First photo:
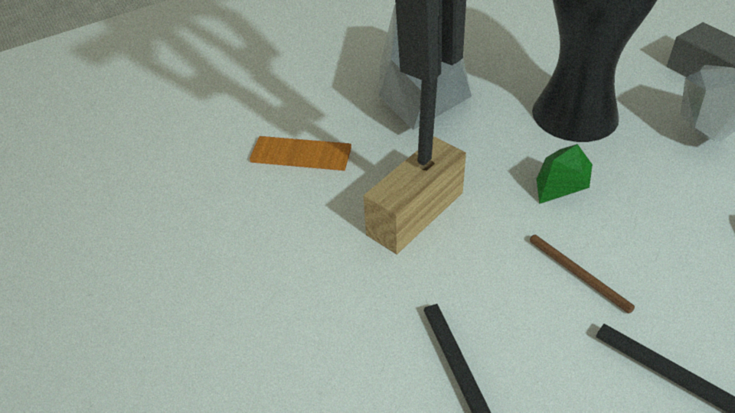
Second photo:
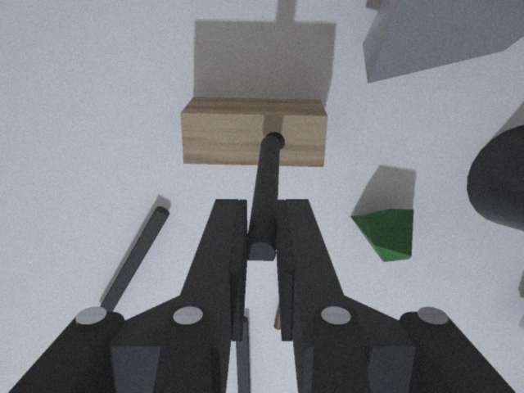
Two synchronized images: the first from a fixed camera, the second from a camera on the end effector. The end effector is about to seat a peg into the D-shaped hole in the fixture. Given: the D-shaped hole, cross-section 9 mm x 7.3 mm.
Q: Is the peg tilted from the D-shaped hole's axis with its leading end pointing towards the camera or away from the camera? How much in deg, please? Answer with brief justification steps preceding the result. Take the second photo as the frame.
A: Leading end at (270, 144)
50 mm back along its center line: (265, 201)
If it were straight, that would be at (269, 193)
The difference has a component of 7.7 px away from the camera
At about 2.93 px/mm, that's 7.7 / 2.93 = 2.6 mm
Its rear end leans asin(2.6 / 50) = 3° that way, so its leading end points towards the camera
So: Towards, 3 deg

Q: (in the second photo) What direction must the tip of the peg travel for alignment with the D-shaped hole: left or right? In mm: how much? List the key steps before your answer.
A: Leading end at (270, 144), D-shaped hole at (274, 142)
Gap along the axis ≈ 4.2 mm
Pushed straight in, it lands at (270, 141)
Its miss has a component of 3.8 px left
Scale that way ≈ 2.38 px/mm
Offset = 3.8 / 2.38 = 1.6 mm
So: Right, 1.6 mm

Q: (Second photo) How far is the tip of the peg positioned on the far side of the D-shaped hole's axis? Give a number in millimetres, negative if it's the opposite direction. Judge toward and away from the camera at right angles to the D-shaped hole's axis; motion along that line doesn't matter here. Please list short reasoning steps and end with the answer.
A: The second photo: leading end at (270, 144), D-shaped hole at (274, 142)
The first photo: leading end at (424, 160), D-shaped hole at (426, 165)
Let g be the gap along the axis, d the offset away from the second photo's camera, and s the offset to the right in the second photo
s ≈ -1.6 mm
In the second photo it looks 0.9 mm out along the axis: 0.3 g + 0.95 d + 0.01 s = 0.9
In the first photo it looks 2.3 mm out along the axis: 0.73 g - 0.4 d + 0.55 s = 2.3
Solving: g = 4.2 mm, d = -0.4 mm
So: -0.4

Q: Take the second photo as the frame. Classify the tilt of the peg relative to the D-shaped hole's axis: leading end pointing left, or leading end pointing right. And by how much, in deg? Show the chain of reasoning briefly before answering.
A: Leading end at (270, 144)
50 mm back along its center line: (265, 201)
If it were straight, that would be at (269, 193)
The difference has a component of 4.0 px left
At about 3.22 px/mm, that's 4.0 / 3.22 = 1.2 mm
Its rear end leans asin(1.2 / 50) = 1° that way, so its leading end points right
So: Right, 1 deg

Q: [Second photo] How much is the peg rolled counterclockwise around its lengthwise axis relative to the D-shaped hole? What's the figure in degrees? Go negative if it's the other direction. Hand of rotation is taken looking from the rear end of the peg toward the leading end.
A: +1
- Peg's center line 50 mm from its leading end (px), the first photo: (429, 87)
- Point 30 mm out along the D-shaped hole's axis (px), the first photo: (428, 121)
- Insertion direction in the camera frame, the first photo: [0.04, 0.69, 0.72]
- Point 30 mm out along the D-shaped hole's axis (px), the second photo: (274, 167)
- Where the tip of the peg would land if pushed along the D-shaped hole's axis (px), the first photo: (424, 166)

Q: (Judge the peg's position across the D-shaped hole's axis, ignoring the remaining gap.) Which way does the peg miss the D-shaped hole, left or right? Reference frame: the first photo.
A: left

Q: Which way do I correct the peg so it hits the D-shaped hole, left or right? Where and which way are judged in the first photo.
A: right
